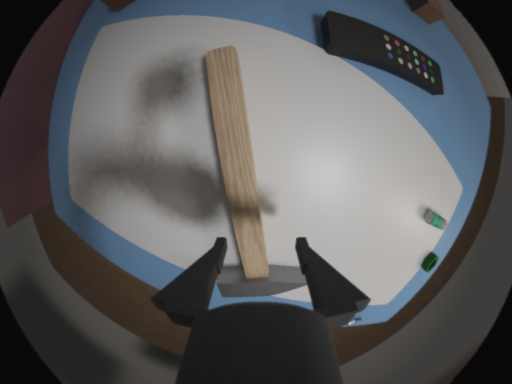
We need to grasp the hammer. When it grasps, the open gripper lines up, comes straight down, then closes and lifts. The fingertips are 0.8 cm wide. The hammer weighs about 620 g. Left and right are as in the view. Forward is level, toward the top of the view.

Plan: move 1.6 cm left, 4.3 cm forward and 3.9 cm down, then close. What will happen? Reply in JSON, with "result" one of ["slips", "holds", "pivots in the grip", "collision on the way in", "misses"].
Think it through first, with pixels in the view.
Open fingertips: (215, 179) and (274, 178)
Their height above the table: 0.6 cm
Way in: clear.
The fingers overlap it by 1.5 cm from their tips.
Width at the pads: 2.6 cm
Once gripped, the pads press on it about 5° from head-on.
Weight: about 620 g
Center of mass: (254, 272), 11.0 cm horizontally from the middle of where it's gripped
That's more twist than the pads can resist.
Answer: {"result": "pivots in the grip"}
